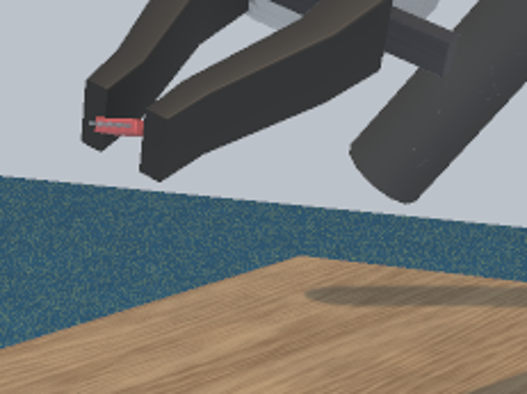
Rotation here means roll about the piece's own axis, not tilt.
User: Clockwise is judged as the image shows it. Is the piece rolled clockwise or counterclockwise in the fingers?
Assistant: counterclockwise

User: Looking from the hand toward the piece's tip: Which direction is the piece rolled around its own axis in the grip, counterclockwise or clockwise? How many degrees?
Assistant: clockwise, 22°

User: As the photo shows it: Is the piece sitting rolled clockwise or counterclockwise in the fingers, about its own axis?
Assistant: counterclockwise
